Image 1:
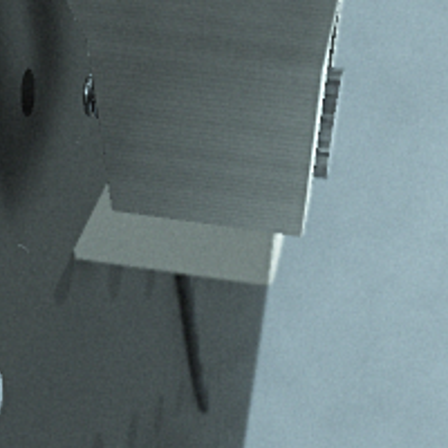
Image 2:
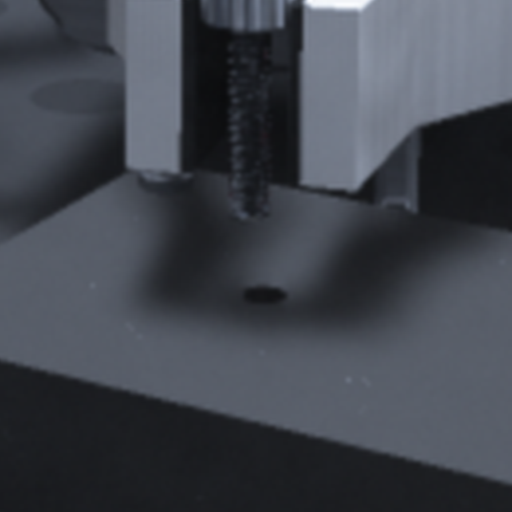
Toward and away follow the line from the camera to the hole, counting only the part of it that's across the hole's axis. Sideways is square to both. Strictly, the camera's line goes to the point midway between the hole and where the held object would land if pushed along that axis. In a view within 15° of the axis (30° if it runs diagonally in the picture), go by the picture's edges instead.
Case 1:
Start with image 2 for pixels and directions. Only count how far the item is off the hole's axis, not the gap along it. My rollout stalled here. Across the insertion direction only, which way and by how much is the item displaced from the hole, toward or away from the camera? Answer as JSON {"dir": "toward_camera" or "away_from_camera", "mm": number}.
{"dir": "away_from_camera", "mm": 2.8}
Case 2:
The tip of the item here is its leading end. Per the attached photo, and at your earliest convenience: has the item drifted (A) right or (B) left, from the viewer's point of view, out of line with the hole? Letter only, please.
B
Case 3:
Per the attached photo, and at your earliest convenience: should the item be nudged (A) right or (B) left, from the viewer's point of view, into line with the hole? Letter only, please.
A
